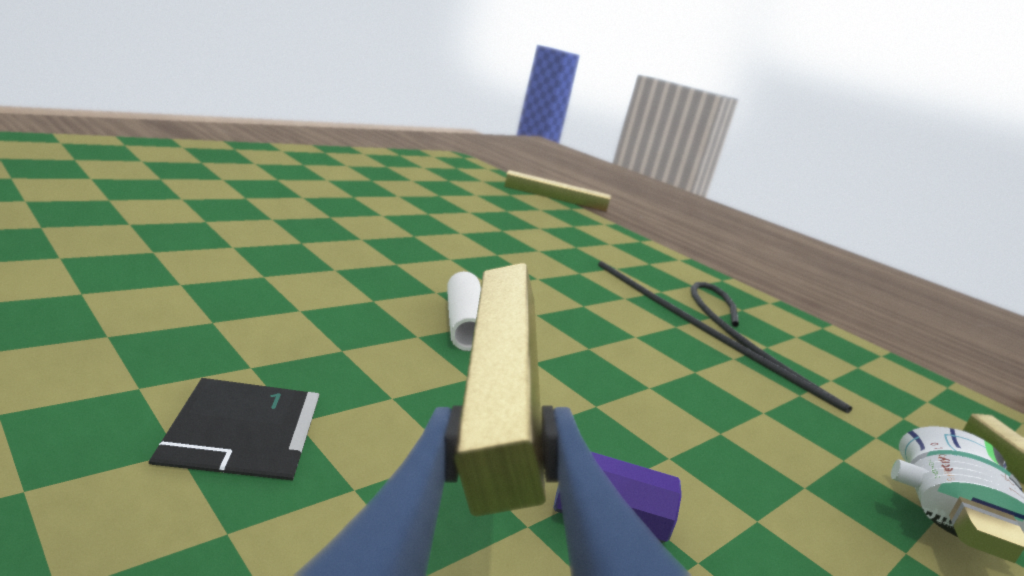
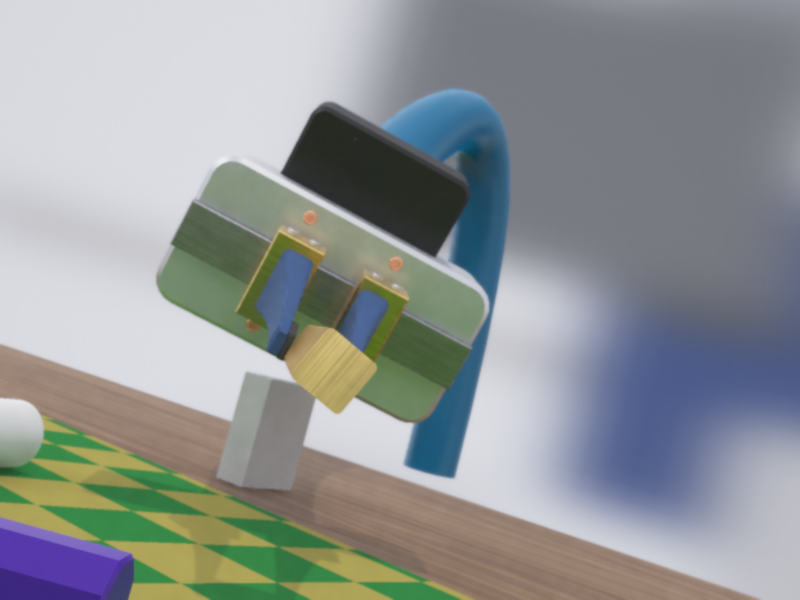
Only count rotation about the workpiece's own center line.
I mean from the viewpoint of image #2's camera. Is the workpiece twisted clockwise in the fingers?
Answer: yes
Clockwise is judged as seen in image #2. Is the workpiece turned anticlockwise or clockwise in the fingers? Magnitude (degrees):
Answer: 12 deg clockwise
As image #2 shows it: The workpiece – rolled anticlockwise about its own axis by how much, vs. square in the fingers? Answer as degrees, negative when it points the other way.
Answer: -12
